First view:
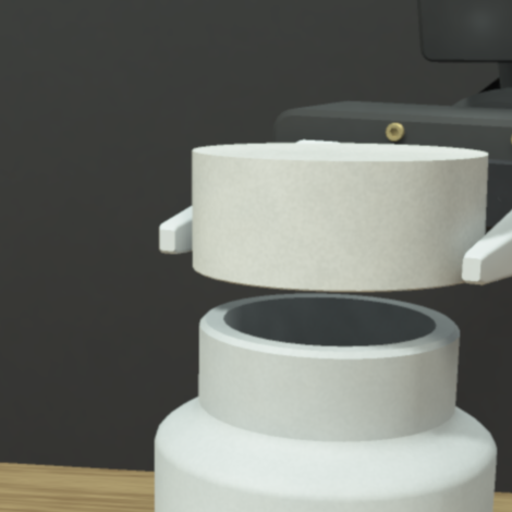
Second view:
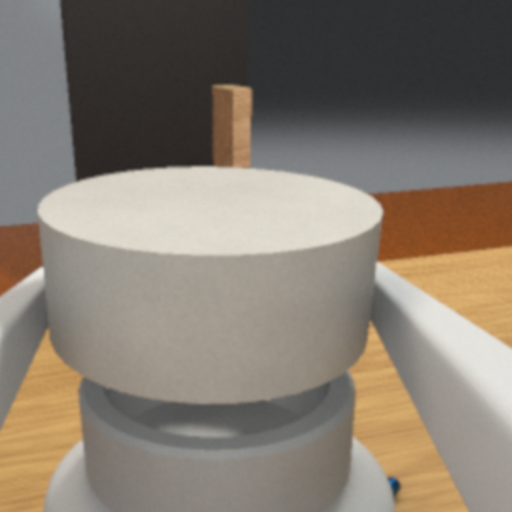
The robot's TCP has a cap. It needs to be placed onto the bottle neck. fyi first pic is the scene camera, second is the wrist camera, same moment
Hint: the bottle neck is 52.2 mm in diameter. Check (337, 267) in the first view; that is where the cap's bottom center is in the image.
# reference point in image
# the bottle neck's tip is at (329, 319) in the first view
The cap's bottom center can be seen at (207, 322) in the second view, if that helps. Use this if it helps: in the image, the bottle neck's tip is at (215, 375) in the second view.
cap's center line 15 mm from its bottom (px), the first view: (338, 192)
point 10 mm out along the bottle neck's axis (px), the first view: (331, 271)
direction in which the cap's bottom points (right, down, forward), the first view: [-0.01, 0.98, 0.19]
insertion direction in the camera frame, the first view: [-0.03, 0.97, 0.23]
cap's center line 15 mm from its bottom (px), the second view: (208, 245)
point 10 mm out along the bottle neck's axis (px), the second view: (215, 327)
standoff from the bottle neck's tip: 11 mm
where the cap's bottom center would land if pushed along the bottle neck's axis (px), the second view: (208, 375)
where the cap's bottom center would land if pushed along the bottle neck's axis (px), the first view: (335, 320)
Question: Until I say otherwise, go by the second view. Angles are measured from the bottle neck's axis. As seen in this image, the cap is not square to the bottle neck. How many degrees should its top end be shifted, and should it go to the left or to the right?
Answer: 2 degrees, to the left
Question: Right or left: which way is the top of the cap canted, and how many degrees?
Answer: Right, 2 degrees
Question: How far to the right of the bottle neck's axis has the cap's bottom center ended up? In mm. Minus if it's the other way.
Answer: -1
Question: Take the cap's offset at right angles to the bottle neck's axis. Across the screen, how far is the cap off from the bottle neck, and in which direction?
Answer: 1 mm to the left
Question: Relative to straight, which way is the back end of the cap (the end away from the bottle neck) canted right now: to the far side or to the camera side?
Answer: Camera side
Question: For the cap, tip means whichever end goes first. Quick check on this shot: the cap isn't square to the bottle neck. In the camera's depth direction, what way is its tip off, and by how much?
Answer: Away from the camera, 2°
